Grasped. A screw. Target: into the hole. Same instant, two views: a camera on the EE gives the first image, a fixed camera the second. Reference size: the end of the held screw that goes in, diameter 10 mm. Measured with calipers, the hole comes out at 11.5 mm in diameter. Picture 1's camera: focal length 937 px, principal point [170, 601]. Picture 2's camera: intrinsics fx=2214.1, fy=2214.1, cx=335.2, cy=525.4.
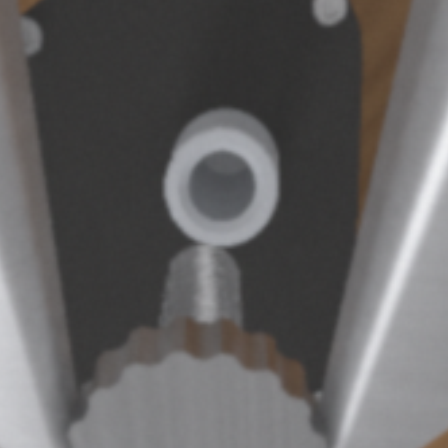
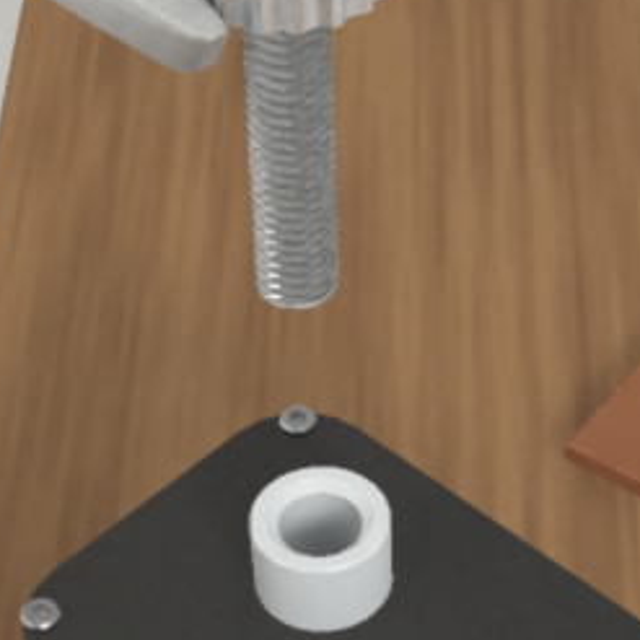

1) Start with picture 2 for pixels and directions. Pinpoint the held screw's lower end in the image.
[297, 285]
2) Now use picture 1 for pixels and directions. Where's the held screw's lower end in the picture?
[202, 280]
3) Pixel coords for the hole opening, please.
[221, 189]
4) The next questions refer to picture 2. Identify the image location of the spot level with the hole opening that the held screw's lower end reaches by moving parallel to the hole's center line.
[313, 517]
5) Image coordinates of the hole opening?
[319, 517]
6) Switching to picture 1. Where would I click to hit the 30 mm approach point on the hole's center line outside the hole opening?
[212, 252]
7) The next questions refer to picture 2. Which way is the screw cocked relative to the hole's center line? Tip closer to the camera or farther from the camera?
Closer
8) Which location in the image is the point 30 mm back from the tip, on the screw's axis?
[288, 74]
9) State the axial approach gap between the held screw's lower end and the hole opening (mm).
42.1 mm
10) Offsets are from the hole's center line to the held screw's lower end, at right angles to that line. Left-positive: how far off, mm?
0.9 mm
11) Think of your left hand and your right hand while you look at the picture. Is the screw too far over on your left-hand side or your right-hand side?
It's too far over on the left-hand side.
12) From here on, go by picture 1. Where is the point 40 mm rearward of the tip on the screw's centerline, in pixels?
[197, 420]
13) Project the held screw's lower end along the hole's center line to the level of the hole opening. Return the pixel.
[217, 186]
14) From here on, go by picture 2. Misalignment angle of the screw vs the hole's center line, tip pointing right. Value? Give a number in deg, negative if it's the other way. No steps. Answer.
-1
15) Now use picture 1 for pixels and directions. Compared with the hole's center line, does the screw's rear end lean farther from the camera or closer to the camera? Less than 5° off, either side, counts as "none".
none
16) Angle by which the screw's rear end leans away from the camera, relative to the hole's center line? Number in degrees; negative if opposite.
-2
